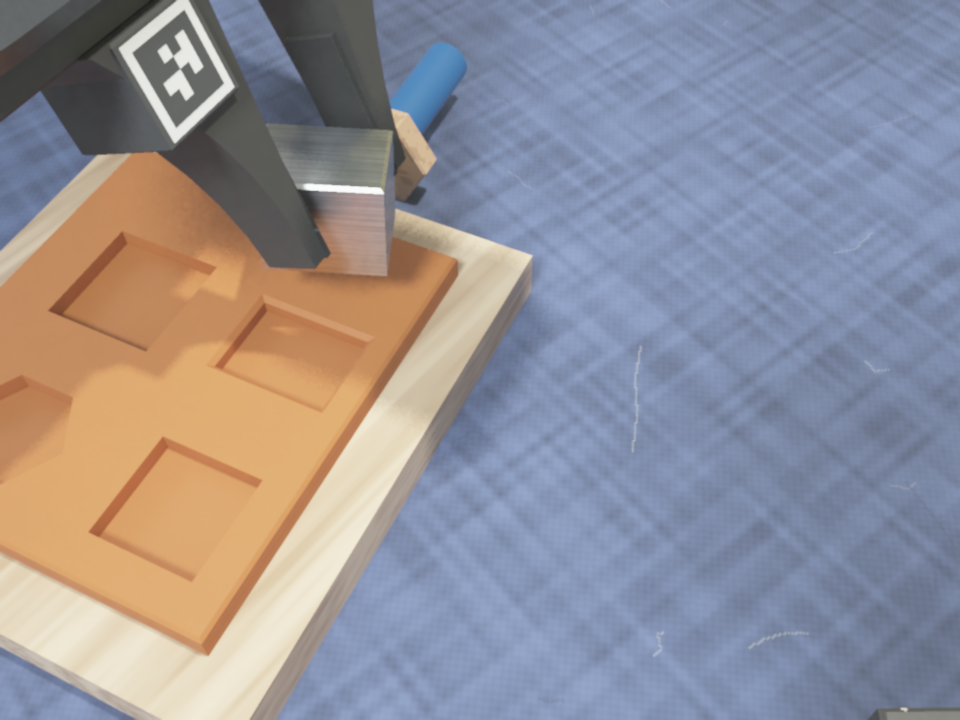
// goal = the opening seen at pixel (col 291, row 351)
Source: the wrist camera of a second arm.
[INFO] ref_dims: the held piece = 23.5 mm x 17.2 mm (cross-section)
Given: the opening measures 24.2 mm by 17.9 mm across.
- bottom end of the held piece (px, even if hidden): (331, 243)
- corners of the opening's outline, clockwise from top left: (263, 299), (367, 339), (320, 407), (213, 363)
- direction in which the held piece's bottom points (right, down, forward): [-0.04, 0.64, 0.77]
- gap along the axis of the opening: 13.5 mm
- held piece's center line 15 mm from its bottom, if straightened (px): (320, 186)

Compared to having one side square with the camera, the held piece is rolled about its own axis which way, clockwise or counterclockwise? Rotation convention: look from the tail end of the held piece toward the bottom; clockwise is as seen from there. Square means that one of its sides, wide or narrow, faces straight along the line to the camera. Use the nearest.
clockwise

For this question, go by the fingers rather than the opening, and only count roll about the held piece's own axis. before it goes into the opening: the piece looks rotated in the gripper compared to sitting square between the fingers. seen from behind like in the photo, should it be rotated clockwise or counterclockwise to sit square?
clockwise

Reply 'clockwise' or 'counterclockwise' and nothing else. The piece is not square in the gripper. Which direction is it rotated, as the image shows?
counterclockwise

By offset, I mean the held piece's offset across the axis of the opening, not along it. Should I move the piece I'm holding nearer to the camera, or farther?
I should move it nearer.

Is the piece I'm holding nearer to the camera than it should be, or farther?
It's farther than it should be.

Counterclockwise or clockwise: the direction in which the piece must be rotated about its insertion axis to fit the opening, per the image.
clockwise

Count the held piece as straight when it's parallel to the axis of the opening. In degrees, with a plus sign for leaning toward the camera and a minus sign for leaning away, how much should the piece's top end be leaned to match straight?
+2°

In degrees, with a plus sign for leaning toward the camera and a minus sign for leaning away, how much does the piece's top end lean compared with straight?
-2°

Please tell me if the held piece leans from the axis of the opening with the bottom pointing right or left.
left

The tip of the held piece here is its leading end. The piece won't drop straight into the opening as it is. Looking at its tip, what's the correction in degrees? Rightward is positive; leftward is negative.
+4°
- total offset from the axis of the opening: 17.9 mm
